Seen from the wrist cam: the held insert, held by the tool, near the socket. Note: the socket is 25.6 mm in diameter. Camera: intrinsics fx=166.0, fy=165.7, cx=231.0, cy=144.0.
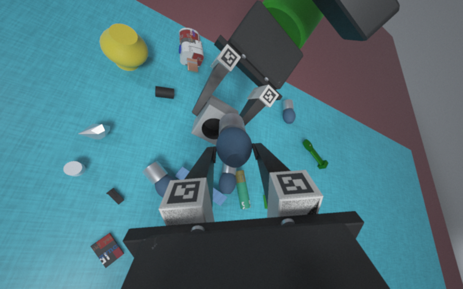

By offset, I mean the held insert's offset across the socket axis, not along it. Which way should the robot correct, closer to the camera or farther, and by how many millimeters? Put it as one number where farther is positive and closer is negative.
+7 mm
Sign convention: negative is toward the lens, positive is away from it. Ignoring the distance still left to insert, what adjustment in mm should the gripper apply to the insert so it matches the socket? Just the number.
7
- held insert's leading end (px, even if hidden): (231, 123)
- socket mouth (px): (214, 129)
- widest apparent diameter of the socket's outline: 25 px
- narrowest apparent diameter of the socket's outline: 21 px
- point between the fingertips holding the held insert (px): (234, 146)
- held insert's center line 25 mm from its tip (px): (233, 137)
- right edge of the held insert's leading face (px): (243, 123)
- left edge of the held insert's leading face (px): (219, 124)
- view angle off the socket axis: 31 degrees
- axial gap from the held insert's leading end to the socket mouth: 2 mm
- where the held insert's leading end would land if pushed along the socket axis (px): (231, 122)
